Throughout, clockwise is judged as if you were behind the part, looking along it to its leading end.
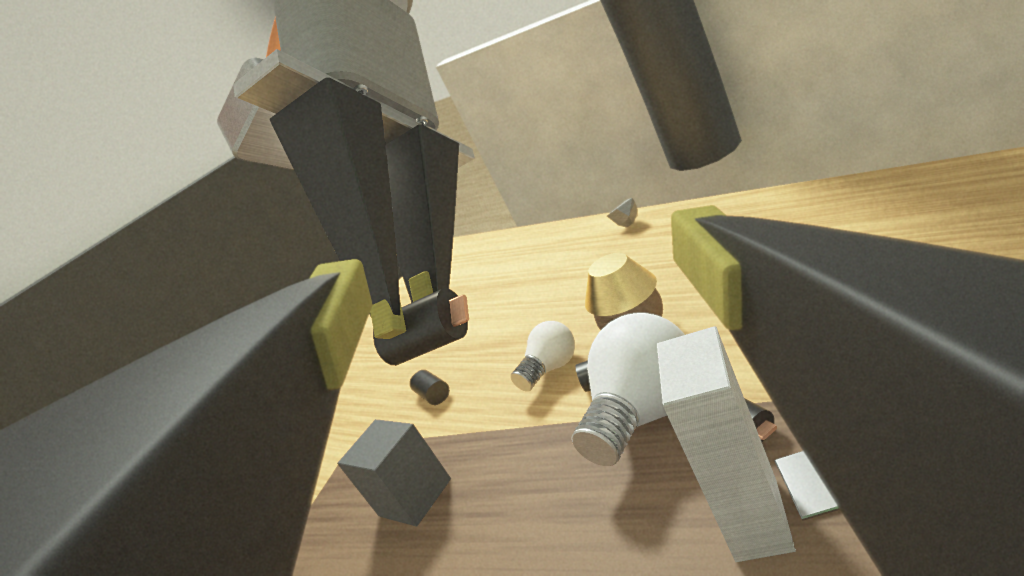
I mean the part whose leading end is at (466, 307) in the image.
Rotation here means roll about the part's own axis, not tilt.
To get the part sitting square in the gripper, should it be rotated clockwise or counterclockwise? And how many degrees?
11° clockwise
